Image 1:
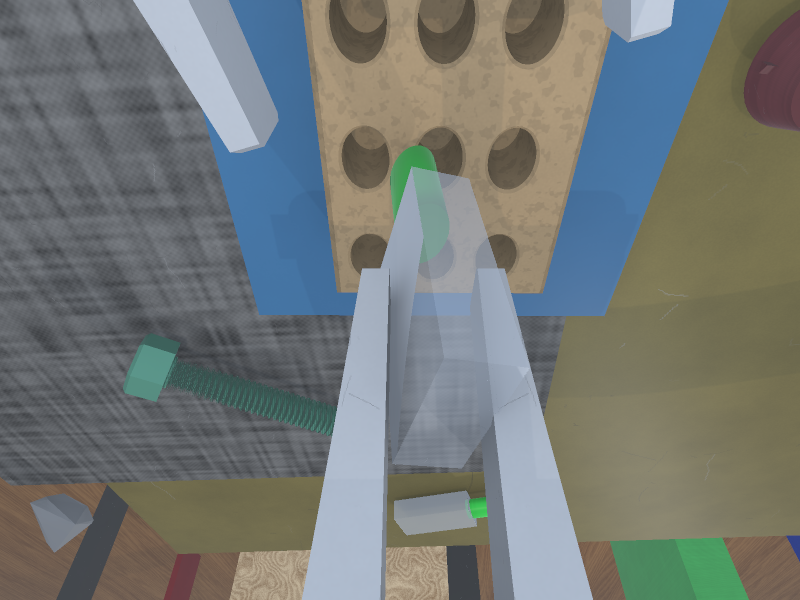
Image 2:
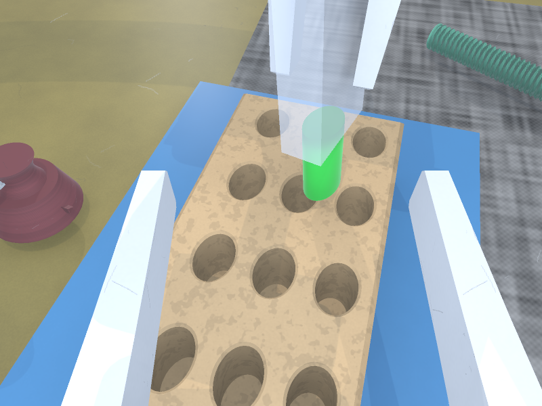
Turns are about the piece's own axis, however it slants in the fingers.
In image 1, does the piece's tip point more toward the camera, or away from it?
Away

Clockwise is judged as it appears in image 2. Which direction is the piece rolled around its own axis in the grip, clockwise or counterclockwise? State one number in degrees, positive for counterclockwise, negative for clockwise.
-15

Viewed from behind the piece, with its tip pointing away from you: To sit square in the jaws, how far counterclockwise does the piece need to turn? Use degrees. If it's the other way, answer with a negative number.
15

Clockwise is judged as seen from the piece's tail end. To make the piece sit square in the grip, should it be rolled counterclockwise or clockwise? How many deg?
15° counterclockwise

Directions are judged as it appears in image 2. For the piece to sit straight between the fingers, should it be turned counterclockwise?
Yes
